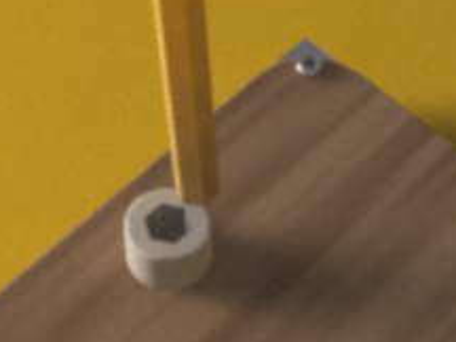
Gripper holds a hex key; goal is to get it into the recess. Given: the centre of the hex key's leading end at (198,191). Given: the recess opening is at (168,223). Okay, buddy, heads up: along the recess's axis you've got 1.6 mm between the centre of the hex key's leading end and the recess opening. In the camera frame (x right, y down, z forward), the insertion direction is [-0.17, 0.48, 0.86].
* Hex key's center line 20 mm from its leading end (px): (188,98)
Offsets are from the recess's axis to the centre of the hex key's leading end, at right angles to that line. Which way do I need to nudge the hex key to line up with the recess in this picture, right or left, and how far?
Left, 4.2 mm
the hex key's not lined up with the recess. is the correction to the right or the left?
to the left
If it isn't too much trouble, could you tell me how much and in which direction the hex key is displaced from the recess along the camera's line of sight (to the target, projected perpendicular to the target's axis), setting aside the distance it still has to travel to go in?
4.3 mm away from the camera
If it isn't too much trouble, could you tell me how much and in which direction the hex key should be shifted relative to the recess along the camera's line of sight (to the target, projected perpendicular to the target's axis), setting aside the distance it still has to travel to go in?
4.3 mm toward the camera
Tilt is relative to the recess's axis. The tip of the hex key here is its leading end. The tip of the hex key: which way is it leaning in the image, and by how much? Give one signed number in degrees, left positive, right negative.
-3°
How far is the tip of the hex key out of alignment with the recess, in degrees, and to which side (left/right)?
3 degrees, right
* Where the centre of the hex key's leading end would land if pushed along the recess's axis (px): (198,197)
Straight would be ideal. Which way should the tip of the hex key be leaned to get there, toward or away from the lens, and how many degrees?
Away from the lens, 5°
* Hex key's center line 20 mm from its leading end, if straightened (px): (198,108)
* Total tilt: 6 degrees
